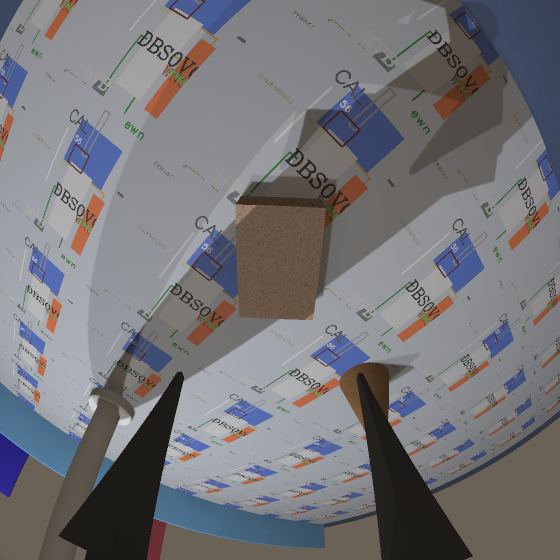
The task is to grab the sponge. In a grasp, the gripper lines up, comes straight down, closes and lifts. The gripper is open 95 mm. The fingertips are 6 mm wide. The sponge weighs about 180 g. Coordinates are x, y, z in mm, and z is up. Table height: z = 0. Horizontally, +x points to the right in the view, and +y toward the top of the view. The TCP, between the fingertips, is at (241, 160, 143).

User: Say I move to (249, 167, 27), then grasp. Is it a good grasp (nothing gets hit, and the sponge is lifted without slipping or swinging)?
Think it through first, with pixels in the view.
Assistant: Open fingertips: (228, 267) and (338, 266)
Their height above the table: 27 mm
Way in: clear.
The fingers overlap it by 3 mm from their tips.
Width at the pads: 69 mm
Once gripped, the pads press on it head-on.
Weight: about 180 g
Center of mass: (278, 260), 0 mm horizontally from the middle of where it's gripped
The pads can hold that.
Answer: Yes.

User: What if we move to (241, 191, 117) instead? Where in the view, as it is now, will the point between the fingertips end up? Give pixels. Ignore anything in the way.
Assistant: (269, 302)

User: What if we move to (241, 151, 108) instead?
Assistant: (271, 346)
